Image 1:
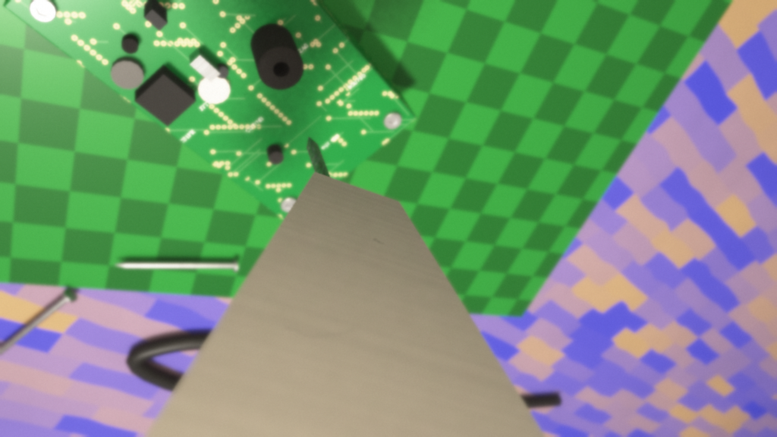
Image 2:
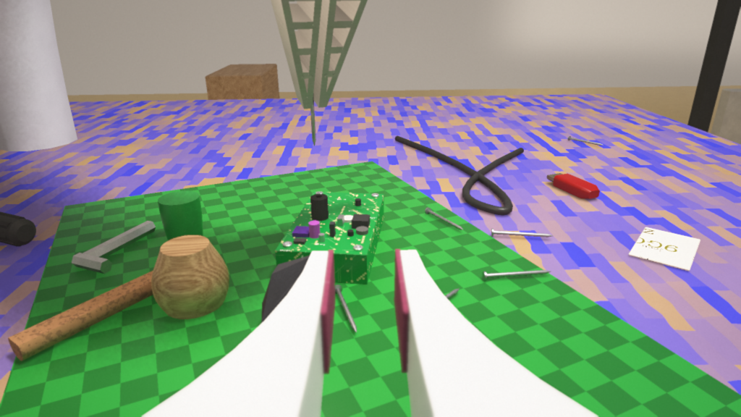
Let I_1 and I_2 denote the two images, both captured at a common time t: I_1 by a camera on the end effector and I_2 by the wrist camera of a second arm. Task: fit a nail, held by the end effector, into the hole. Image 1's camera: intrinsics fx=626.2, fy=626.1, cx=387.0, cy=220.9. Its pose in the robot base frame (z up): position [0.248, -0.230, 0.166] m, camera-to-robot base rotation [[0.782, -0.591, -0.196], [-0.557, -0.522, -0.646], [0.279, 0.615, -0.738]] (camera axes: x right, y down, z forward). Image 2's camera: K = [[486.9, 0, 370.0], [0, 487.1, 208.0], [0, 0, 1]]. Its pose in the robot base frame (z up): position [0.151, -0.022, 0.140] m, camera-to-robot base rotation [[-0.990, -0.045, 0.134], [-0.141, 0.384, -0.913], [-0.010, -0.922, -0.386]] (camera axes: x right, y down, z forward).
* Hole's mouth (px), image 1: x=281, y=69
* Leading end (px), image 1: x=309, y=137
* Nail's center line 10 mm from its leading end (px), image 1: x=319, y=166
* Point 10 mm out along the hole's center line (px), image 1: x=288, y=89
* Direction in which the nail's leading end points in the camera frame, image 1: [-0.28, -0.62, 0.74]
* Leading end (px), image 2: x=314, y=145
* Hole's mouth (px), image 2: x=318, y=196
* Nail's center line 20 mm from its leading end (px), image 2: x=312, y=111
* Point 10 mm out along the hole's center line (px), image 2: x=318, y=180
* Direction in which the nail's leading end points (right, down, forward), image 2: [0.01, 0.92, 0.38]
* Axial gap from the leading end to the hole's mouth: 32 mm
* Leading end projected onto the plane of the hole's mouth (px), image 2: x=317, y=196
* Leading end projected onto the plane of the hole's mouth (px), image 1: x=282, y=65
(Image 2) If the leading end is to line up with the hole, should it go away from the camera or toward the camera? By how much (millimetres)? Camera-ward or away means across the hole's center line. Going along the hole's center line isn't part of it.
0 mm
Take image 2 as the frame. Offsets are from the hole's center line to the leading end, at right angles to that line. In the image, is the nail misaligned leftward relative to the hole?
Yes
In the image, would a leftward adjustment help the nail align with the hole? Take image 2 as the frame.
No
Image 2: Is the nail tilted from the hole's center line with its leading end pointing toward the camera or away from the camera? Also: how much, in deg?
0°
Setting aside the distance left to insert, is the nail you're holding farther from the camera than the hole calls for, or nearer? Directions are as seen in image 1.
Nearer
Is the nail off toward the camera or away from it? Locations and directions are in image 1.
toward
